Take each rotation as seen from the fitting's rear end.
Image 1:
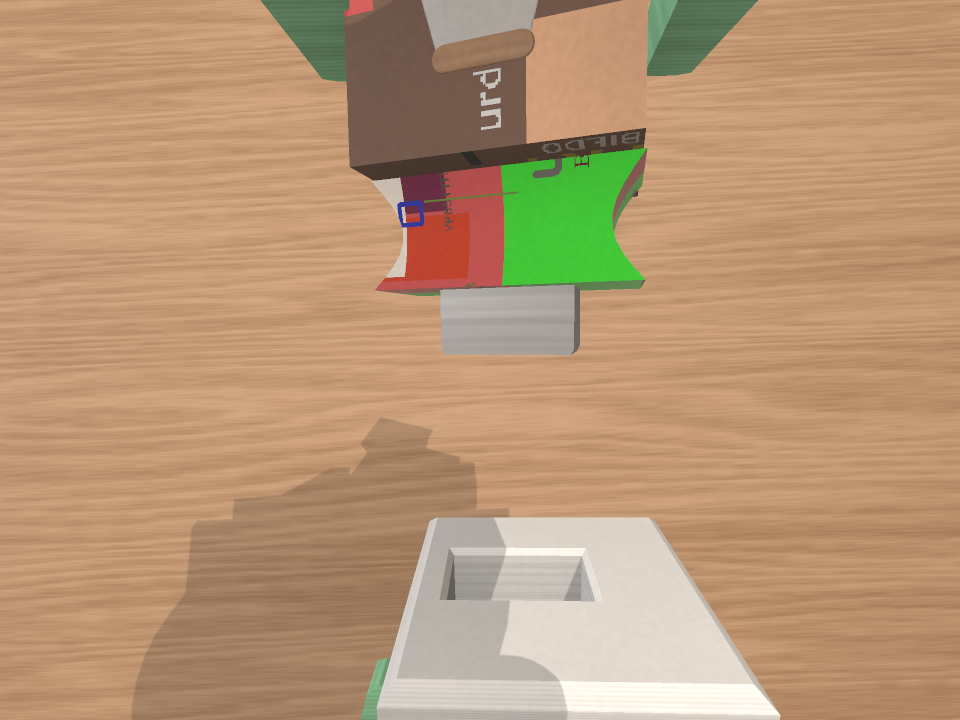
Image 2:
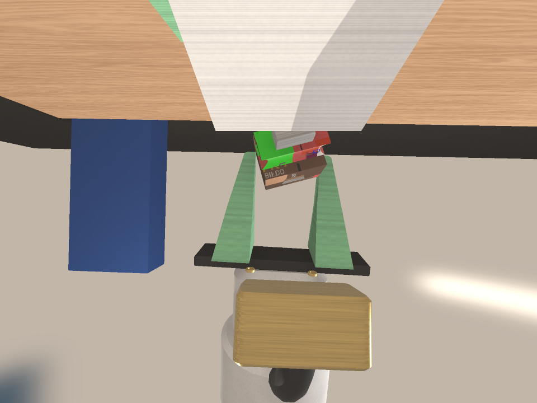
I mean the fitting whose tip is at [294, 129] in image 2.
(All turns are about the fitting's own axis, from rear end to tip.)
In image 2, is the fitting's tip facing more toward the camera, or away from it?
Toward

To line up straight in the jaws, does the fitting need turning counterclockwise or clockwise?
Counterclockwise
